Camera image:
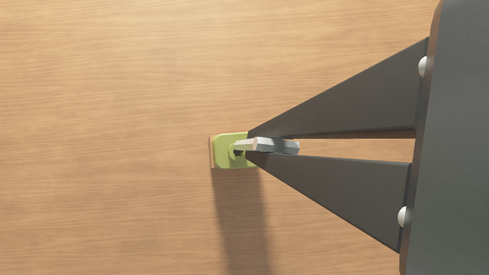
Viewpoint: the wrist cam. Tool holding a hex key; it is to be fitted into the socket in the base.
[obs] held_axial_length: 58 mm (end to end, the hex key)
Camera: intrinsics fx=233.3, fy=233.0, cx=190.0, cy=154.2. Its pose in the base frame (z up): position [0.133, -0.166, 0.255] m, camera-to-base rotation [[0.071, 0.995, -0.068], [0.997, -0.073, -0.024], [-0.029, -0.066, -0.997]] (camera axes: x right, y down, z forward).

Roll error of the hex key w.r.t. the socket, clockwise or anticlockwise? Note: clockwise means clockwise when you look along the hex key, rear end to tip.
Clockwise
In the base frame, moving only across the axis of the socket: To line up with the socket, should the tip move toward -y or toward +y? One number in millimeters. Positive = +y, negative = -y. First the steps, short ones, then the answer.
Move to the right ≈ 0.3 mm, along [0.07, 1.00, -0.01]
Move toward the bottom of the picture ≈ 4.8 mm, along [0.99, -0.07, -0.11]
y: 0.3 × 1.0 + 4.8 × -0.07 = 0.0 mm
Final answer: 0.0
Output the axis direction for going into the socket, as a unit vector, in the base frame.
[-0.11, 0.00, -0.99]
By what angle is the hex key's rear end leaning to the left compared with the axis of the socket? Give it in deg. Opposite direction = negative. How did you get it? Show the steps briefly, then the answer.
Tip at (238, 145)
50 mm back along its center line: (260, 144)
If it were straight, that would be at (254, 145)
The difference has a component of 5.5 px to the right
At about 1.79 px/mm, that's 5.5 / 1.79 = 3.1 mm
Its rear end leans asin(3.1 / 50) = 4° that way, so its tip points to the left
Final answer: -4
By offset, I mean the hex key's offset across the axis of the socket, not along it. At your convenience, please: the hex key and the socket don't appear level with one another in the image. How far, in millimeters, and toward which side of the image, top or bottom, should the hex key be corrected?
Toward the bottom, 4.8 mm
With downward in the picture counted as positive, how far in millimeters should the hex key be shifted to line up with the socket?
+4.8 mm
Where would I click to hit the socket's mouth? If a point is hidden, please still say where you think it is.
(238, 151)
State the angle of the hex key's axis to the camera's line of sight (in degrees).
14
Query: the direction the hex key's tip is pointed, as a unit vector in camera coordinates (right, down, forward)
[-0.04, -0.03, 1.00]
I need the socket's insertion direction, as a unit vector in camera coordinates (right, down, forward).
[0.02, -0.04, 1.00]
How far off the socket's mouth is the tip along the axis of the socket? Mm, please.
Unclear from nearly end-on: roughly 0 to 12 mm. A look from the side would settle it.
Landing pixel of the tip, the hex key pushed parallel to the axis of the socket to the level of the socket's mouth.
(238, 145)
